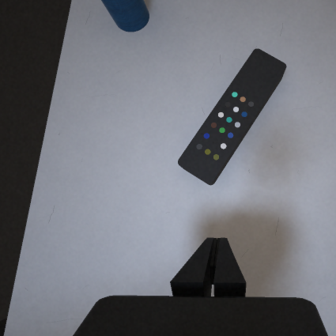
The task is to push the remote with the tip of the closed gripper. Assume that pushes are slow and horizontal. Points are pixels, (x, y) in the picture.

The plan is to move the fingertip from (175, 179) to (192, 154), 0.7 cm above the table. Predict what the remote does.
It slides along with almost no turn.
